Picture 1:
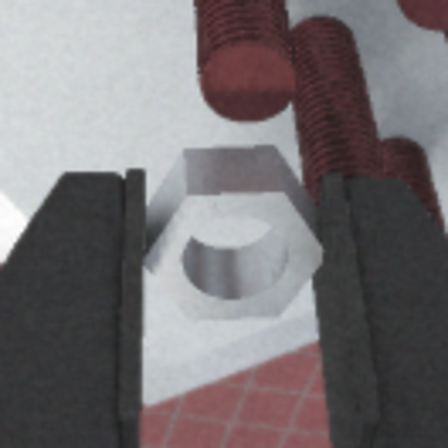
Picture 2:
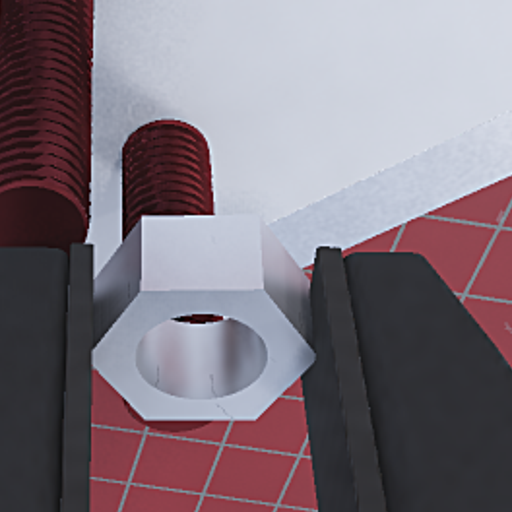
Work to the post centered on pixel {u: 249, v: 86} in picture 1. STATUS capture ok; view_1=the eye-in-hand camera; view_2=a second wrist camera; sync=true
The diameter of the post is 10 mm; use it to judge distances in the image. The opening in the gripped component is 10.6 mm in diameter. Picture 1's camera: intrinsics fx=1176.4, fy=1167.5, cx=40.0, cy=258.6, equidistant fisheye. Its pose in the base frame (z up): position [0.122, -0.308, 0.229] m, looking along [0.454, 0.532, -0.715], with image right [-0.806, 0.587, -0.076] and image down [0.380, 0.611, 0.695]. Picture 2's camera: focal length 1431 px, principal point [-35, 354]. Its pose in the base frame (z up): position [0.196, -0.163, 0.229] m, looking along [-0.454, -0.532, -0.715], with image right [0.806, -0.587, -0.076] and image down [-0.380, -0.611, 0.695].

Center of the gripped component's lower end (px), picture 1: [229, 208]
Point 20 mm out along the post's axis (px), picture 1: [263, 224]
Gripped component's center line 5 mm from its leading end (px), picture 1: [232, 237]
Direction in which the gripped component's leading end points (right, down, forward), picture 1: [0.06, -0.63, 0.78]
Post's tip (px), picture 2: [175, 398]
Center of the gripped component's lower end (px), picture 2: [199, 281]
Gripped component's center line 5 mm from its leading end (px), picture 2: [200, 325]
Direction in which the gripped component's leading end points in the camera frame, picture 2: [0.09, -0.76, 0.65]
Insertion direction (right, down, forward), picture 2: [0.08, -0.70, 0.71]
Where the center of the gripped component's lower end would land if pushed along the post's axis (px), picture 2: [198, 274]
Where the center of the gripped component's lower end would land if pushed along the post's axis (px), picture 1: [229, 202]
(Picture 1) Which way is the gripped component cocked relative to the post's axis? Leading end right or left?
Left
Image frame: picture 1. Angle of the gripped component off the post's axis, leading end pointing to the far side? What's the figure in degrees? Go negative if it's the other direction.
+5
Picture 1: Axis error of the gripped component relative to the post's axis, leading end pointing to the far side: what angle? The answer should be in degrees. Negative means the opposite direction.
+5
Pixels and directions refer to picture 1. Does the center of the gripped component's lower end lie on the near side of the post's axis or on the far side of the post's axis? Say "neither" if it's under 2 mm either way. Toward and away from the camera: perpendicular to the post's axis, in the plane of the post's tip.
Far side
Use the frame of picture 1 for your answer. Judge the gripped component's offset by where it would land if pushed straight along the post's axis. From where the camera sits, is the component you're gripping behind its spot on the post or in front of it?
Behind
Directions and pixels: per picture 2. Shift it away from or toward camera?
Away
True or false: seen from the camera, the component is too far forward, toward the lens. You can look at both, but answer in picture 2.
True
